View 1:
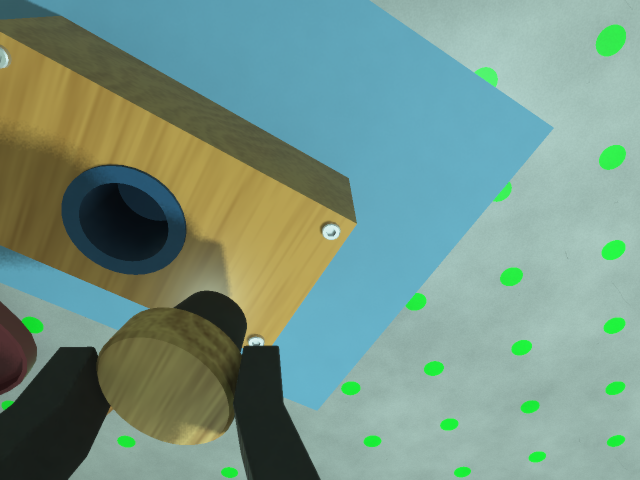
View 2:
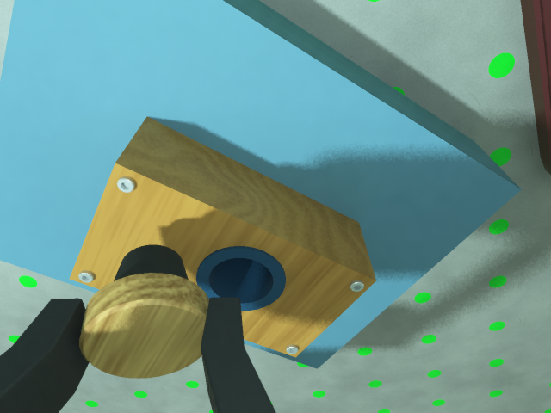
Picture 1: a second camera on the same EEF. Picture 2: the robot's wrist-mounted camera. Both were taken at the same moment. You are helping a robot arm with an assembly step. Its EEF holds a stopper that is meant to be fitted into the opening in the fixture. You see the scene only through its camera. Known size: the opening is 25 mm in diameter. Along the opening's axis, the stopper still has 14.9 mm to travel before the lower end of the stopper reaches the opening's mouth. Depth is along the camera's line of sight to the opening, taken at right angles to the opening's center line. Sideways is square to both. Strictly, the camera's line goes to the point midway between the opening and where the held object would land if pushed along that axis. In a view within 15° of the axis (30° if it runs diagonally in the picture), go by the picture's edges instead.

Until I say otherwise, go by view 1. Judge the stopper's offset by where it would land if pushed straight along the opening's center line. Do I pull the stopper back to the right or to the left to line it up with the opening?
left
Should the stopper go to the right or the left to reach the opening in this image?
The left
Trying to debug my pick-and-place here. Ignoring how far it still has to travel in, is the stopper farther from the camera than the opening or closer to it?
Farther
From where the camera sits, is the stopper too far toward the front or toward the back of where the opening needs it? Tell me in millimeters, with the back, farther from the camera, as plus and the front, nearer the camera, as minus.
+5 mm
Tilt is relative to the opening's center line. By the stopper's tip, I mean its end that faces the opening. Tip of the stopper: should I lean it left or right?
Left.
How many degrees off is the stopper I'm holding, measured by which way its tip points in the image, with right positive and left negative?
12°
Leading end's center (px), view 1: [214, 319]
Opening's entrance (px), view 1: [124, 223]
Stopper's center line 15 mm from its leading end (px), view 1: [190, 354]
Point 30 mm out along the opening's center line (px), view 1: [73, 282]
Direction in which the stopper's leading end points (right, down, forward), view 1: [0.20, -0.43, 0.88]
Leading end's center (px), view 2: [152, 266]
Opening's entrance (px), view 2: [241, 281]
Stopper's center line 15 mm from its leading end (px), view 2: [151, 303]
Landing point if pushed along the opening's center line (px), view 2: [163, 236]
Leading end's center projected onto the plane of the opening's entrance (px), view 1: [224, 289]
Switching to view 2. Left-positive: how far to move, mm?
-31 mm
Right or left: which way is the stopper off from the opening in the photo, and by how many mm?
Left, 31 mm
